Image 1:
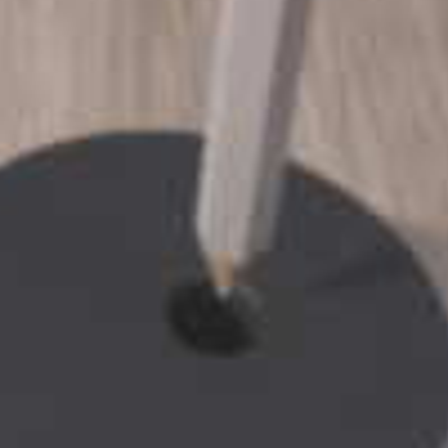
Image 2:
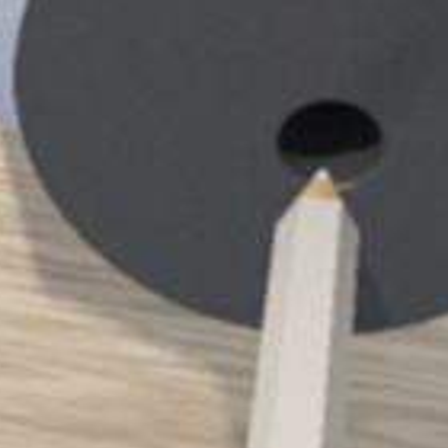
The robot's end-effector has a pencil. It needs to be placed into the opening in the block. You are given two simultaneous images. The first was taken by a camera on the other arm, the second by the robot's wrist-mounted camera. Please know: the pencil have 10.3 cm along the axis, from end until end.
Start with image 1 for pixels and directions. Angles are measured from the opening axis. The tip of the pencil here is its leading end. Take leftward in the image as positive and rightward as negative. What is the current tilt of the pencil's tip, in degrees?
-4°
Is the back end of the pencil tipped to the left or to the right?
left
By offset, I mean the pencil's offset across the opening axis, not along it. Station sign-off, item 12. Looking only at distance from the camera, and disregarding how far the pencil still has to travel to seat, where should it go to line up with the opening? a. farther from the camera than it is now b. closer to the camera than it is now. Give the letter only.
a
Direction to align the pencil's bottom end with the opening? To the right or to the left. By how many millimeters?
Left, 0.4 mm
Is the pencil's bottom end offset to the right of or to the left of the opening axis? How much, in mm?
Right, 0.4 mm
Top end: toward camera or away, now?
toward
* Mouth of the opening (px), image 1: [215, 315]
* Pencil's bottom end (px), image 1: [225, 293]
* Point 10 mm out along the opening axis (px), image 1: [228, 263]
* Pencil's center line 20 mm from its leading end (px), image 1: [240, 185]
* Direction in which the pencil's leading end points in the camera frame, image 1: [-0.01, 0.57, 0.82]
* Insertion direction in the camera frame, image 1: [-0.09, 0.61, 0.79]
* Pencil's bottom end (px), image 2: [323, 174]
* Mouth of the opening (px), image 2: [330, 145]
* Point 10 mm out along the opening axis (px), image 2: [329, 198]
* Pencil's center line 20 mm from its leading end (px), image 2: [313, 273]
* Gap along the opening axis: 5.4 mm
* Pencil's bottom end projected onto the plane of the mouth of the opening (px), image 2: [324, 146]
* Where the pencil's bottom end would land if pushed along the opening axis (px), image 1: [218, 320]
